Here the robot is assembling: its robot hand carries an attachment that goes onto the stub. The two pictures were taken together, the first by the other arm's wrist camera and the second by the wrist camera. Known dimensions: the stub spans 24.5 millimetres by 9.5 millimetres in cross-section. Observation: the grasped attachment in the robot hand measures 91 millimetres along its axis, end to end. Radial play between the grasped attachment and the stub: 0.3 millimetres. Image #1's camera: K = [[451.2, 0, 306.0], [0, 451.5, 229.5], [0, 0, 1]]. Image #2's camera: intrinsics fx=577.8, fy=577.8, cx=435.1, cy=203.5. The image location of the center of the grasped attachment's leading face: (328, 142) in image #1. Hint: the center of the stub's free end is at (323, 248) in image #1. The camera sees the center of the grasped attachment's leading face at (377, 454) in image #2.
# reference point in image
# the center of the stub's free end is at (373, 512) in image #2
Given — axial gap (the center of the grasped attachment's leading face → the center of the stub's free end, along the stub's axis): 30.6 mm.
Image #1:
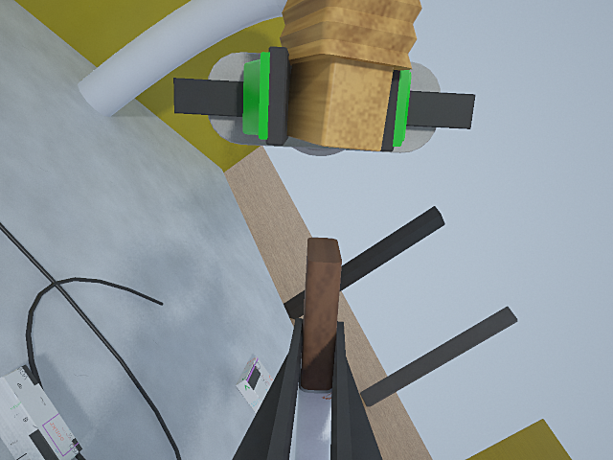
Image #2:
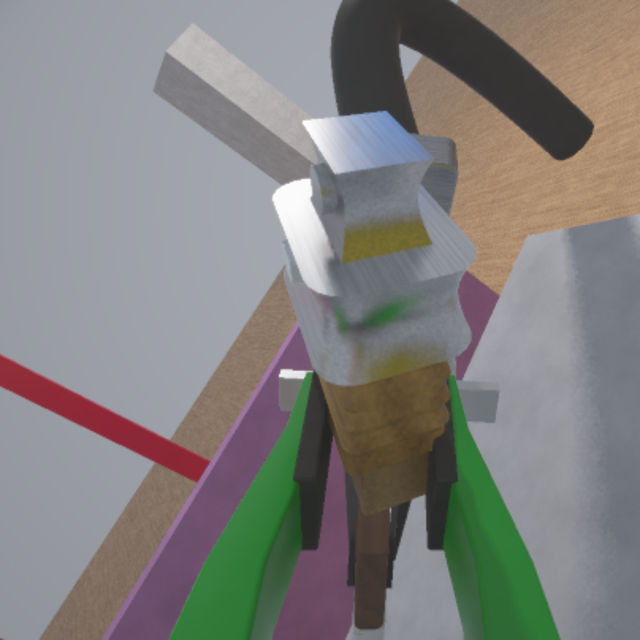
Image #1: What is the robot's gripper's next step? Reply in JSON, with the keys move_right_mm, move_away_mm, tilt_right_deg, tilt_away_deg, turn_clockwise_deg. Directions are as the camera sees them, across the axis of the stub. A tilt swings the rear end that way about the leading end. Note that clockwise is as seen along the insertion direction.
{"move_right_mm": 0.5, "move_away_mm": -3.8, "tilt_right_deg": -4, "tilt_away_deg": -1, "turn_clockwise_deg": 20}
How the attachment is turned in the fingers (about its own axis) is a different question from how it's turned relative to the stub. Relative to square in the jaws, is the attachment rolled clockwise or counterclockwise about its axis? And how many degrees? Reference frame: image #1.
counterclockwise, 20.2°
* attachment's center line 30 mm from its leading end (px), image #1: (342, 30)
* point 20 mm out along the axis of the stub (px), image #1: (328, 181)
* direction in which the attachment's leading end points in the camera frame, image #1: [-0.11, 0.96, 0.25]
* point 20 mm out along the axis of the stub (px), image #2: (376, 468)
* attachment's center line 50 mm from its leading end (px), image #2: (371, 306)
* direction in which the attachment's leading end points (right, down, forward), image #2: [-0.02, 0.88, 0.47]
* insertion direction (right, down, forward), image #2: [-0.08, 0.88, 0.46]
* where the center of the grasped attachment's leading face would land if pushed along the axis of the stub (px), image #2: (374, 525)
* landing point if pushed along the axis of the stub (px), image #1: (322, 245)
